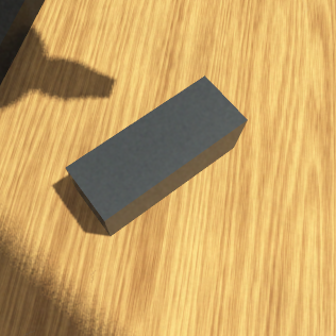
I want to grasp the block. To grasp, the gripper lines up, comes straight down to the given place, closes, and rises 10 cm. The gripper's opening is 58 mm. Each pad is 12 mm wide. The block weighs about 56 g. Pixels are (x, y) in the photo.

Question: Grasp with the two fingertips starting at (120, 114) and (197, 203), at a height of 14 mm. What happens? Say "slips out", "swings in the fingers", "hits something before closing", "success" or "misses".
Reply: success
